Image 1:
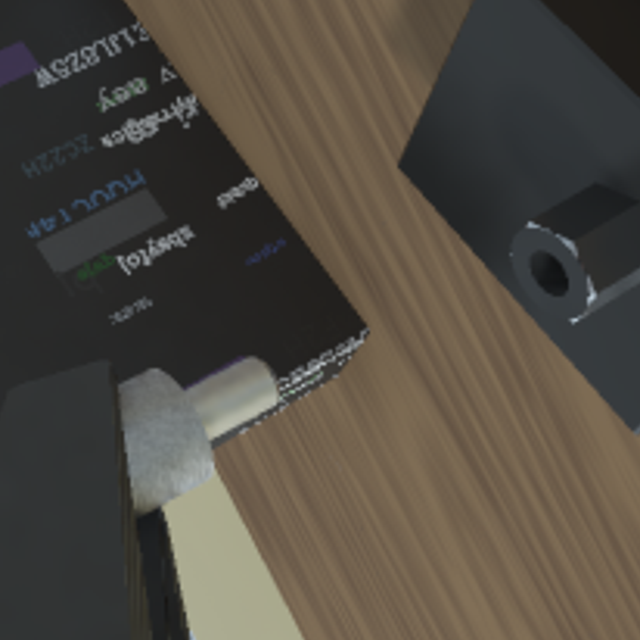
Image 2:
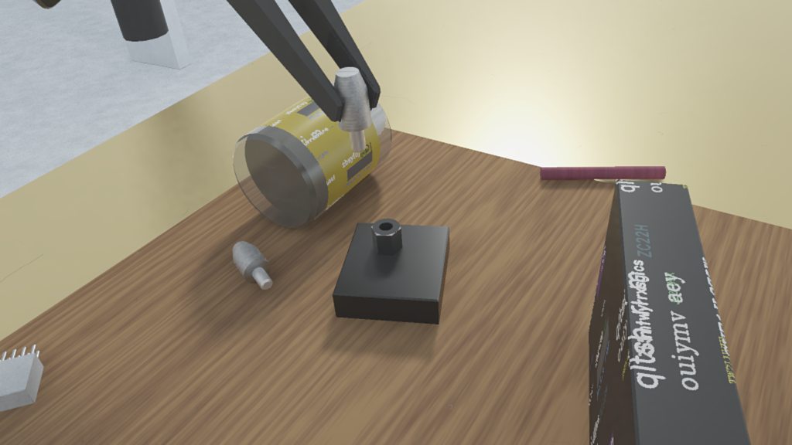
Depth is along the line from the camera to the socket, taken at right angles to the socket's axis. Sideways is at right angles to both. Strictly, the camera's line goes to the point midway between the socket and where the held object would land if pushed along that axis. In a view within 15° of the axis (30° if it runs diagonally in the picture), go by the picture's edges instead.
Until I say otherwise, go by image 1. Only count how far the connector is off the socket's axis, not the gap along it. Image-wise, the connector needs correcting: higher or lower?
Lower
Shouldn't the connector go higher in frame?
No
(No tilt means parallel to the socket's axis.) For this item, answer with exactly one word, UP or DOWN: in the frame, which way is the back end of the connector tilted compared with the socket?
UP
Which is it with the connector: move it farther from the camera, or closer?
Move it farther from the camera, 5 mm.
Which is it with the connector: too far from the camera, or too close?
Too close to the camera, 5 mm.
